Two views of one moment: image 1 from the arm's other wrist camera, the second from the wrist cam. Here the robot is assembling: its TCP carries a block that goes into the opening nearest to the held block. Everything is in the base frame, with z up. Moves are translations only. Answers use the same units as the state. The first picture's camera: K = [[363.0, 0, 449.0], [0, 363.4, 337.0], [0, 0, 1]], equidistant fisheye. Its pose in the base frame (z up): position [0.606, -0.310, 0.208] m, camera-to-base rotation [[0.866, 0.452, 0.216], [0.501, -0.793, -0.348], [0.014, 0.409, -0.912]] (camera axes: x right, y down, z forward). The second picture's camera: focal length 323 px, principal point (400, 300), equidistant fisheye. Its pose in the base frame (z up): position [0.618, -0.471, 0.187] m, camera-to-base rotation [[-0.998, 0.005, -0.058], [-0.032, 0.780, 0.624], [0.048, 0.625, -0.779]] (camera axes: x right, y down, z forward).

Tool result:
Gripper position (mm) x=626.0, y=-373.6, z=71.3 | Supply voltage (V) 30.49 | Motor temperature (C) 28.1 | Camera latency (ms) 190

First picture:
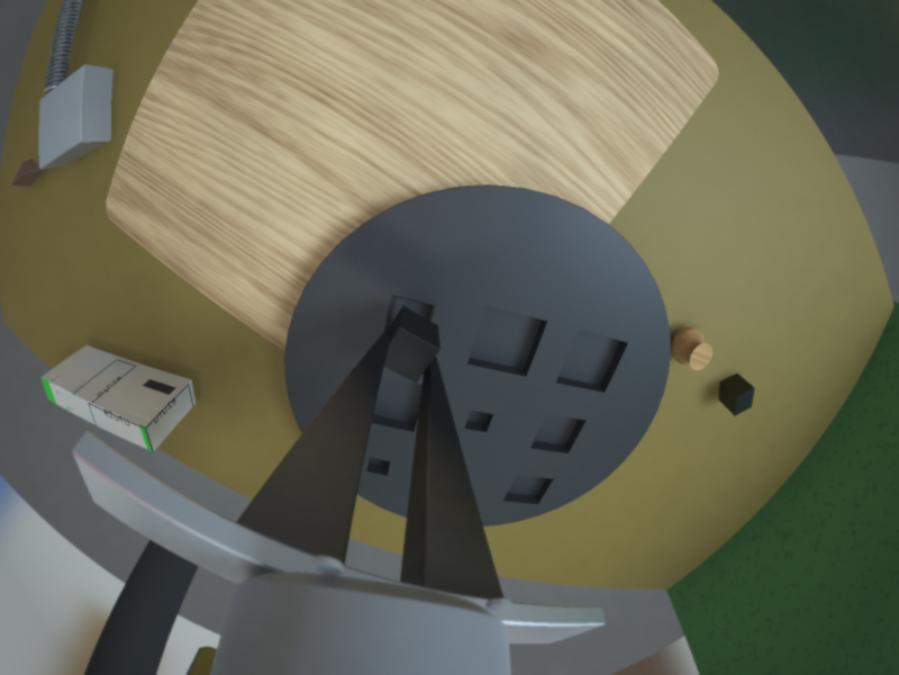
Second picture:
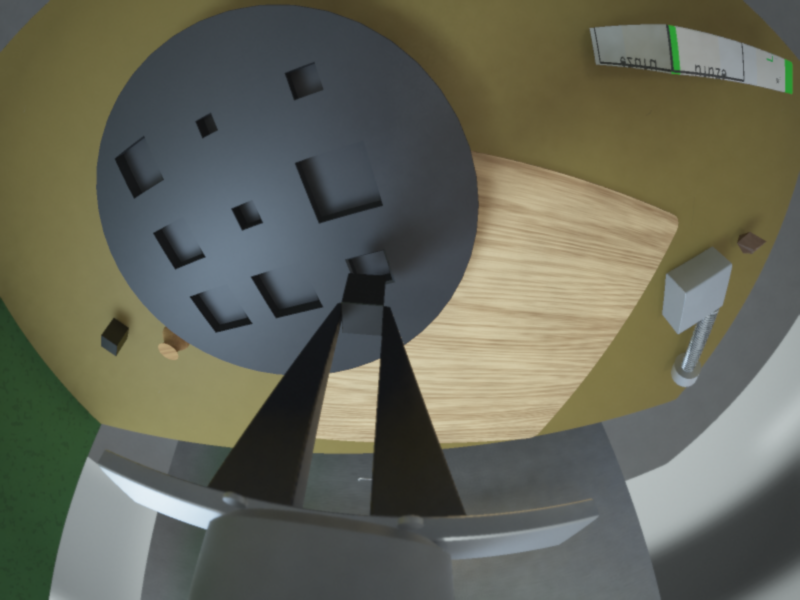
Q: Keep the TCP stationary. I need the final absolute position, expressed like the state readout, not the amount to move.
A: x=626.0, y=-373.6, z=71.3
